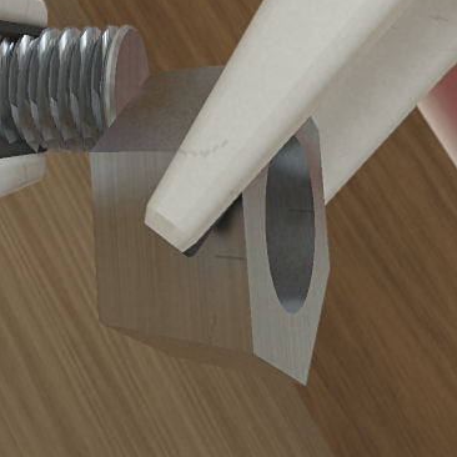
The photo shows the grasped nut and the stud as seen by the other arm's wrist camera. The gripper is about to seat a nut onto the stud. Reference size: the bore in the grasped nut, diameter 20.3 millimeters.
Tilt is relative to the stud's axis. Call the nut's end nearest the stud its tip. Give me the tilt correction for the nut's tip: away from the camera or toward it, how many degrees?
Toward the camera, 13°
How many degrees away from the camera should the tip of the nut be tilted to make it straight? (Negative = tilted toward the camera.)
-13°
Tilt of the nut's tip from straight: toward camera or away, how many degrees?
Away, 13°
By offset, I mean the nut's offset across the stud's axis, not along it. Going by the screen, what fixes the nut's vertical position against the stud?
Bring it higher
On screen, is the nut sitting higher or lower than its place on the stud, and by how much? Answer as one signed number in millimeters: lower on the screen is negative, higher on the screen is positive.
-17 mm
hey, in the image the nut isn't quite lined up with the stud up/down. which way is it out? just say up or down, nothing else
down
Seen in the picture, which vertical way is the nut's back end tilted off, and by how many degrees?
Up, 3°
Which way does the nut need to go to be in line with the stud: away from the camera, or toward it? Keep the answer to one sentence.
It needs to go away from the camera.
